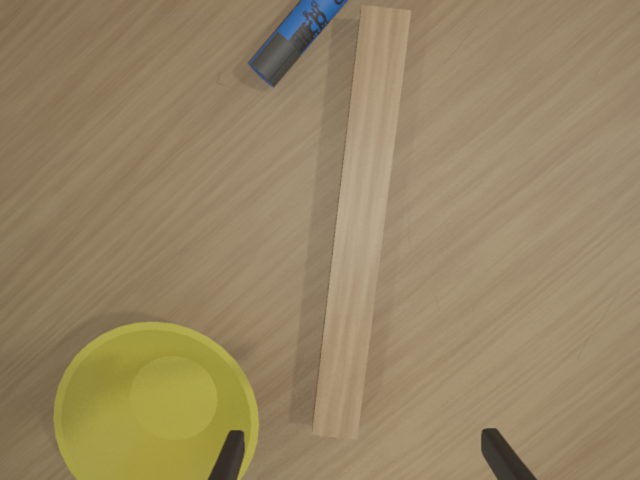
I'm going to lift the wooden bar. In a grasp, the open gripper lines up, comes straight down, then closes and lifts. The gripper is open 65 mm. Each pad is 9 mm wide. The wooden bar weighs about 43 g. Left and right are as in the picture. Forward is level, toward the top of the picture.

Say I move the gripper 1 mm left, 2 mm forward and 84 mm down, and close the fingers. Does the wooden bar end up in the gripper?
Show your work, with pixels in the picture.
Open fingertips: [274, 340] and [416, 338]
Their height above the table: 22 mm
Way in: clear.
Between the pads: nothing. They close 5 mm short of it.
Answer: No.
